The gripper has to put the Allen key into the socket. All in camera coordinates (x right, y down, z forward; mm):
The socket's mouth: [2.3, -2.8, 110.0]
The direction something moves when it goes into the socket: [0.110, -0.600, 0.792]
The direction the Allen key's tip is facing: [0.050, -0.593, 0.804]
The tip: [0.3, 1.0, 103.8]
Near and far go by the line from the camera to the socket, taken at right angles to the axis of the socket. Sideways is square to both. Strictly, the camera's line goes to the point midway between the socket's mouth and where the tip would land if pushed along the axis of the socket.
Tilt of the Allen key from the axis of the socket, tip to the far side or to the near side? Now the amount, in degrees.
1 degree to the far side

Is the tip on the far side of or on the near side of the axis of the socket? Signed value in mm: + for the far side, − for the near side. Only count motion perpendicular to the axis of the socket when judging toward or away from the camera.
-1

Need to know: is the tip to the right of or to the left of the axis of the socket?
left

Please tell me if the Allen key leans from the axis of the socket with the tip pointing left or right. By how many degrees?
3 degrees left
